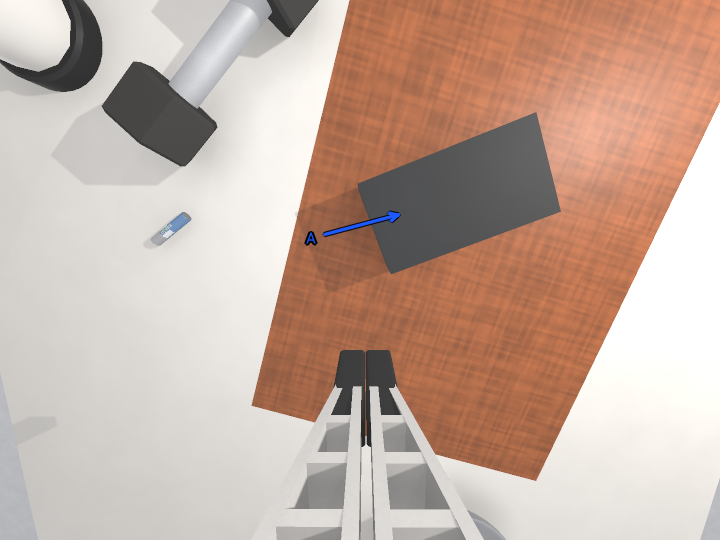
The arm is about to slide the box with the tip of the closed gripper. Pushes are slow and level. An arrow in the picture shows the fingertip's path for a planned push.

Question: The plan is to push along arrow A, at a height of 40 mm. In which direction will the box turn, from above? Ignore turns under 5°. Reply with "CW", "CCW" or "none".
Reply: none
